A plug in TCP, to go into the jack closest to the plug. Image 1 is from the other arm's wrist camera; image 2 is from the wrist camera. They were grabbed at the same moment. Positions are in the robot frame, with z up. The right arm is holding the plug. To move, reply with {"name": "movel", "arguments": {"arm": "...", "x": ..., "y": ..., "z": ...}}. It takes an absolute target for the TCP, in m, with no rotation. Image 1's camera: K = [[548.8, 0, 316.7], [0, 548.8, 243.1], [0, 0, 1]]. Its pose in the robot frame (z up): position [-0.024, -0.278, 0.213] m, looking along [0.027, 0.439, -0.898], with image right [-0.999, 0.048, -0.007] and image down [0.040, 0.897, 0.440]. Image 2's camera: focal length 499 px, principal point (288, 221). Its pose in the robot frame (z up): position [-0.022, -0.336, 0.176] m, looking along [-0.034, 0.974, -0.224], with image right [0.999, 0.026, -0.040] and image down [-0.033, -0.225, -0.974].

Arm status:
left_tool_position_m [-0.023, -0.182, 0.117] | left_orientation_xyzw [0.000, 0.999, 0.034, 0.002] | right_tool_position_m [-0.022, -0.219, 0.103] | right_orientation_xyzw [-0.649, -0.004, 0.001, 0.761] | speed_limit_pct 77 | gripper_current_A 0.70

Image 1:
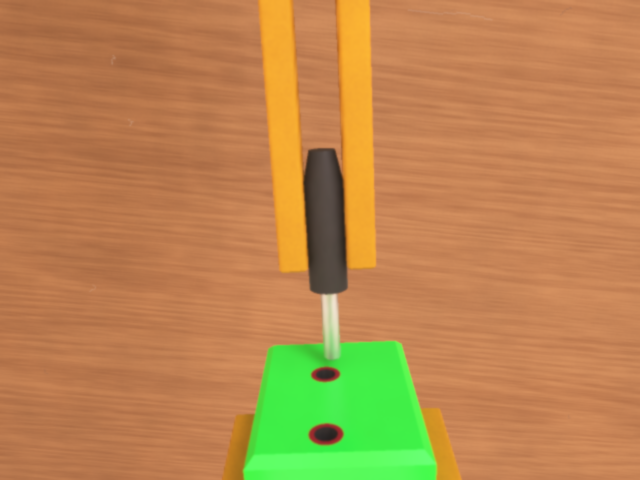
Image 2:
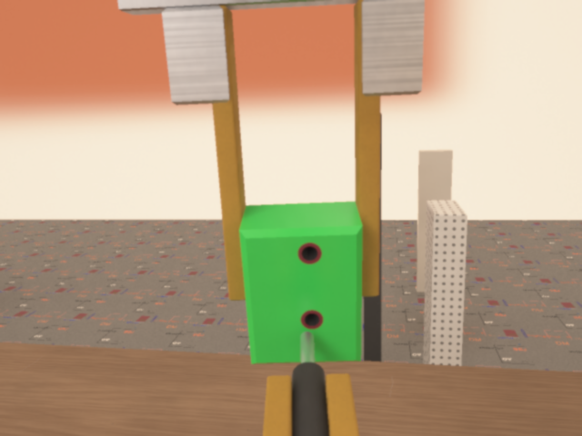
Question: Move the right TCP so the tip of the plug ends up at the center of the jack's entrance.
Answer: {"name": "movel", "arguments": {"arm": "right", "x": -0.020, "y": -0.218, "z": 0.108}}
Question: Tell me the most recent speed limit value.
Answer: 77%
